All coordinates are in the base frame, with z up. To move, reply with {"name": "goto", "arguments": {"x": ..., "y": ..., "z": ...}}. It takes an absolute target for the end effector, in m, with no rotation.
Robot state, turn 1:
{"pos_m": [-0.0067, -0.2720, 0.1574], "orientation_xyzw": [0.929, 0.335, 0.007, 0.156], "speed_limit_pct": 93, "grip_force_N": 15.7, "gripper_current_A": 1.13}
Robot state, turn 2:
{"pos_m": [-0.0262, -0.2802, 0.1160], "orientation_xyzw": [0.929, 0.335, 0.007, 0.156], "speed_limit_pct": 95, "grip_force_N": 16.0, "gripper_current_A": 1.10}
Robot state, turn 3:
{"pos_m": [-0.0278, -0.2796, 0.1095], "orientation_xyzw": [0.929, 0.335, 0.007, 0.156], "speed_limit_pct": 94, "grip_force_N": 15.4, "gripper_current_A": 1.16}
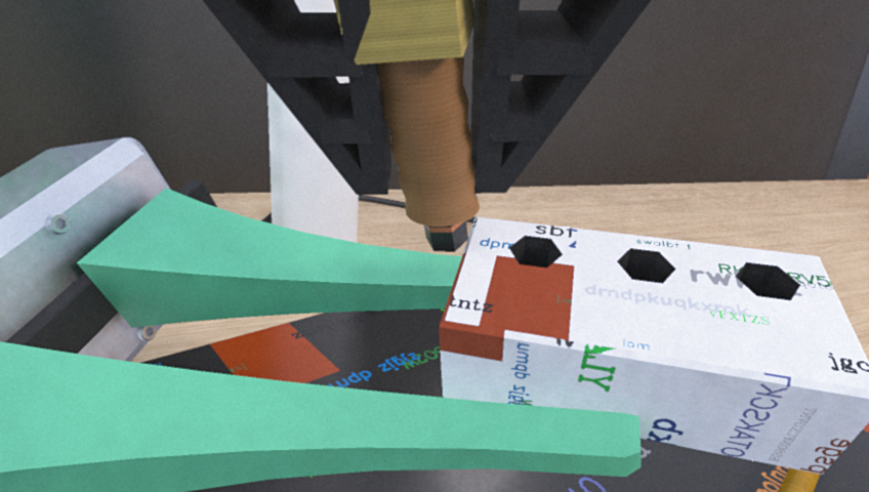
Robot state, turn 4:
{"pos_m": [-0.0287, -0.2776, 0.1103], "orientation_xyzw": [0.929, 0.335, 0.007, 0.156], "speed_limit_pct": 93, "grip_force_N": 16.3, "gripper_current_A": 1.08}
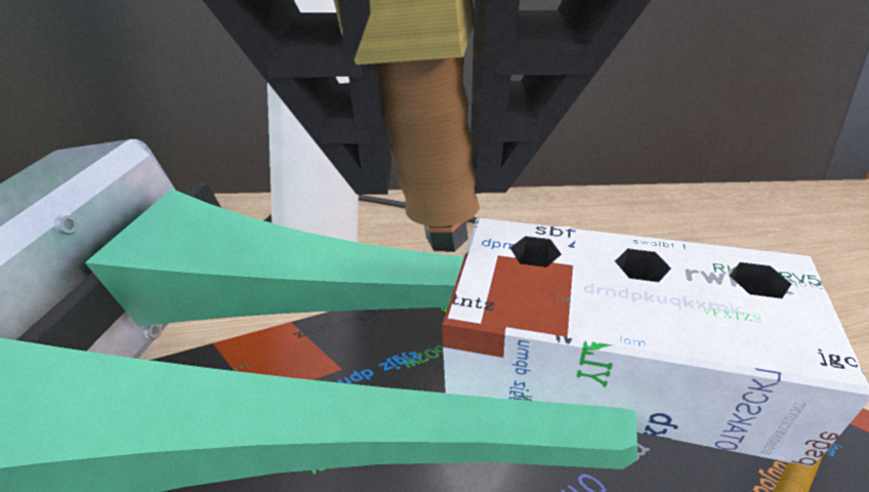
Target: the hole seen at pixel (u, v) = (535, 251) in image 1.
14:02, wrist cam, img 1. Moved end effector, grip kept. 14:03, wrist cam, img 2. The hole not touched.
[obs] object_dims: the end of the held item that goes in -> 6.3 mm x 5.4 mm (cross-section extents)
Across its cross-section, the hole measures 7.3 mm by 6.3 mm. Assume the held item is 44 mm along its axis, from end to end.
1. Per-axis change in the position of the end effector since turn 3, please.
[-0.0009, 0.0020, 0.0008]

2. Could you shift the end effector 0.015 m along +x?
{"name": "goto", "arguments": {"x": -0.0137, "y": -0.2776, "z": 0.1103}}
